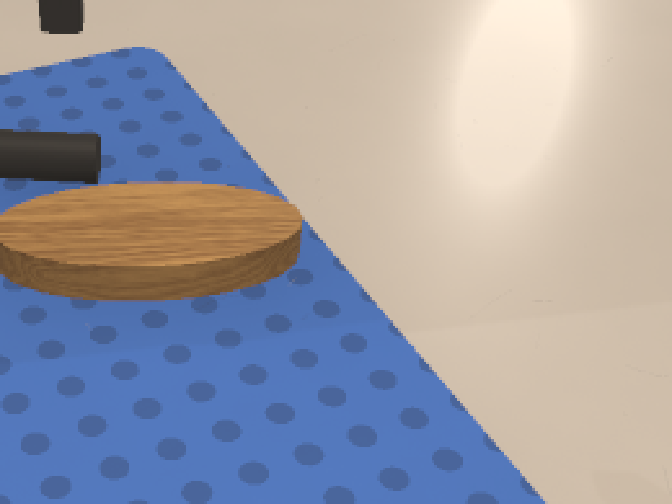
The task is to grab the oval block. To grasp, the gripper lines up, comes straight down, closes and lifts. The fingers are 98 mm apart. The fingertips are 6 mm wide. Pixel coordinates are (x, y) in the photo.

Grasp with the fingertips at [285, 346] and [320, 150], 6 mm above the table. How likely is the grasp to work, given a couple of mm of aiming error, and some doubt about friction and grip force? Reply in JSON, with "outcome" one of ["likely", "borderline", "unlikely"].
{"outcome": "unlikely"}
